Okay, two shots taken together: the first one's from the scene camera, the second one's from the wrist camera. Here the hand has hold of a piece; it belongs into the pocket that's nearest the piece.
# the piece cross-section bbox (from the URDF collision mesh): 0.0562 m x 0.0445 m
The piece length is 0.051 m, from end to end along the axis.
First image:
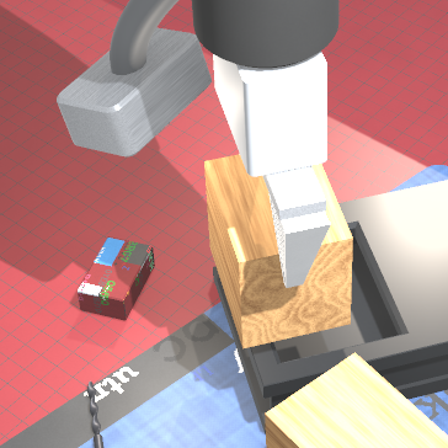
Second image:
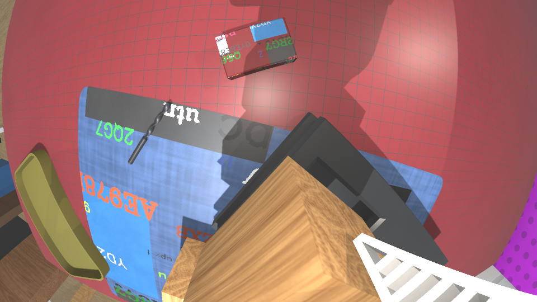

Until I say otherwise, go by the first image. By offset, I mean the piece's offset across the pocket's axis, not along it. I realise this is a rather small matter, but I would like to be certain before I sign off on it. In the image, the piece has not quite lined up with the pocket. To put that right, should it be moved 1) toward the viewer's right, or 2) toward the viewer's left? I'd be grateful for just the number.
1

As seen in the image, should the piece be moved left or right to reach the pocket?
Right

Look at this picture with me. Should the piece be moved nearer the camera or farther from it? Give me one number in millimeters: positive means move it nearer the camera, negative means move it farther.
-6 mm

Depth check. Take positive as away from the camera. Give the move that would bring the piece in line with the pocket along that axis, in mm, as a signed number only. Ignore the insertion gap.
+6

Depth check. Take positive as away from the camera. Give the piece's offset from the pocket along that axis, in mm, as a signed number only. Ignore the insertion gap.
-6
